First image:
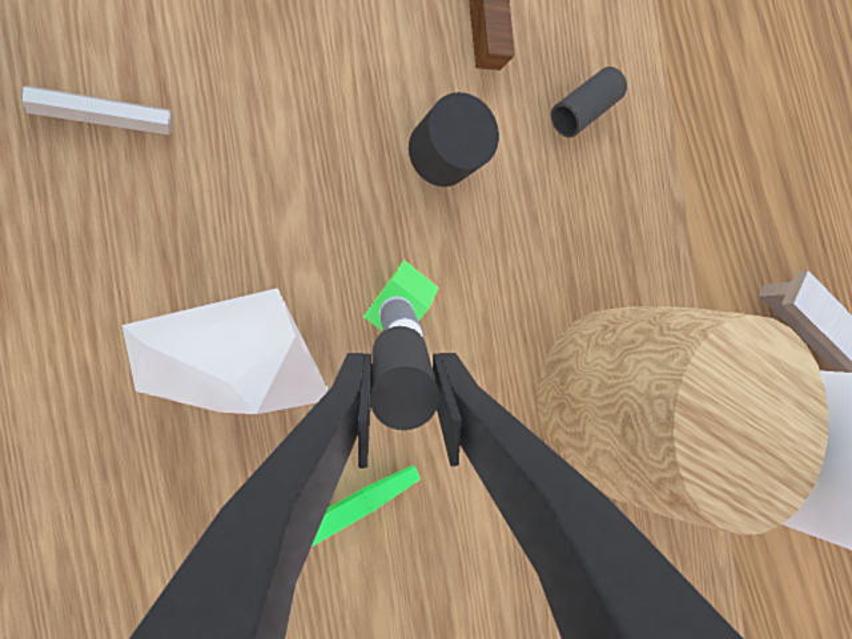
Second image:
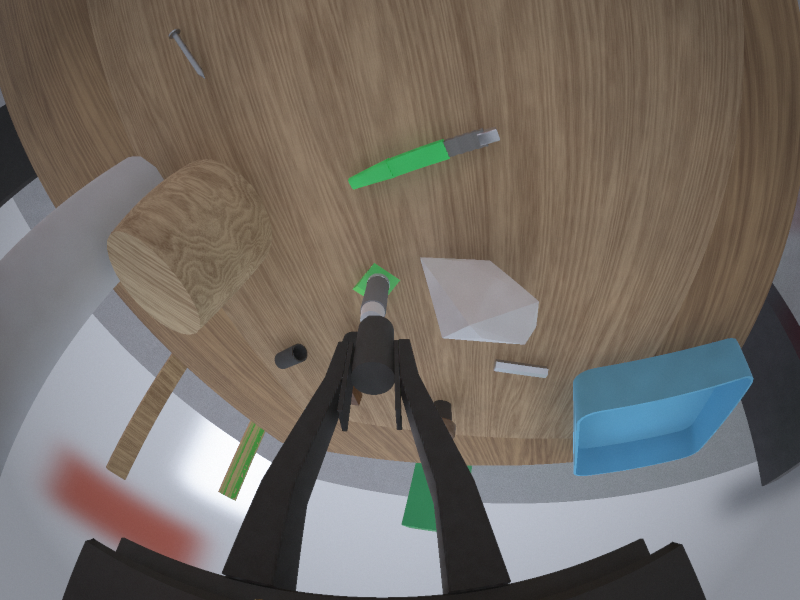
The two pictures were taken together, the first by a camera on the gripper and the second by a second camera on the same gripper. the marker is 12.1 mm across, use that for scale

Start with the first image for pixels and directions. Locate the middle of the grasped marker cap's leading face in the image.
(399, 351)
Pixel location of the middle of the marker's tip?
(408, 348)
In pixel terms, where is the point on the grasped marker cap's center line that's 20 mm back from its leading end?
(402, 376)
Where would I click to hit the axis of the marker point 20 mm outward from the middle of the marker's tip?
(416, 371)
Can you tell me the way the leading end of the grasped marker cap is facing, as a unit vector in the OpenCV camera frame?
[-0.09, -0.27, 0.96]
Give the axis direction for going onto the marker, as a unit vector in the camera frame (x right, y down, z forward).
[-0.14, -0.25, 0.96]
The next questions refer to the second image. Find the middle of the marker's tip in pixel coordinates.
(370, 326)
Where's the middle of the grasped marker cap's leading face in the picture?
(376, 330)
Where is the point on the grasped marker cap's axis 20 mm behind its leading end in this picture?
(374, 356)
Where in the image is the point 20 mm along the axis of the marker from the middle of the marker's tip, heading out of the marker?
(365, 353)
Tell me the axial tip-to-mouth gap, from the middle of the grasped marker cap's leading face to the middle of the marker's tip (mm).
2.8
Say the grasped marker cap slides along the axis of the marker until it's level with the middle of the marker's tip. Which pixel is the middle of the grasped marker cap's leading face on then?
(376, 327)
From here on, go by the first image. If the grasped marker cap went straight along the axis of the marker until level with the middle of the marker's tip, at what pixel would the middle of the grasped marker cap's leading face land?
(398, 348)
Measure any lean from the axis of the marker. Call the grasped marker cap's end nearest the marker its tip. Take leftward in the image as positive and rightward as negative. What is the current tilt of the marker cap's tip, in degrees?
-3°
